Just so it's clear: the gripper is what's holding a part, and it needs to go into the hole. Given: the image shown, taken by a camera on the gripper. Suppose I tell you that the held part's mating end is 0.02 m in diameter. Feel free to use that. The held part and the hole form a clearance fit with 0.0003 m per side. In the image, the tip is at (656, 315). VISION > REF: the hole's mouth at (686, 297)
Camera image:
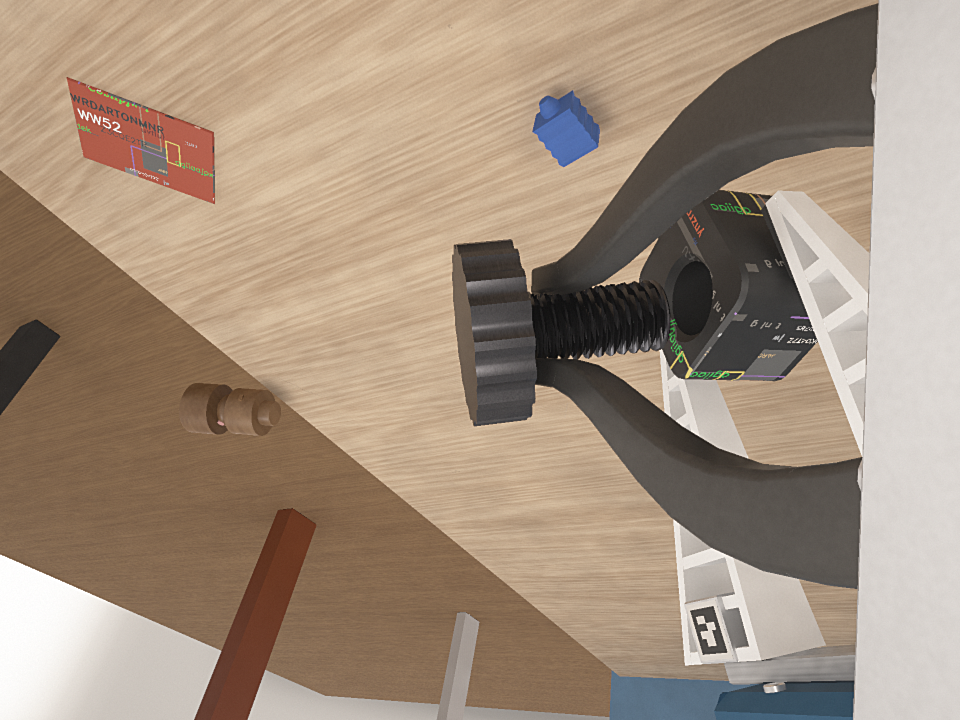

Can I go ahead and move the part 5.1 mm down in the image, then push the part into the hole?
No. That move goes the wrong way. Tilt the part's back end 9 deg up in the image and 7 deg closer to the camera, pivoting on its tip. Move the part 5.1 mm up in the image. Then guide it straight in.
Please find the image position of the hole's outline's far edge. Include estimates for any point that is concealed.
(666, 297)
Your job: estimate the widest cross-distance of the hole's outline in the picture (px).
75 px
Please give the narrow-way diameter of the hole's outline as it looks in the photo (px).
41 px
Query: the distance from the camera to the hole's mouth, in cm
18.8 cm
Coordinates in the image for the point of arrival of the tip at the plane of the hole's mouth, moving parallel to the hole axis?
(684, 316)
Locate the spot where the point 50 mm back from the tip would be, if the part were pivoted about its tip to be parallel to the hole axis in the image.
(479, 306)
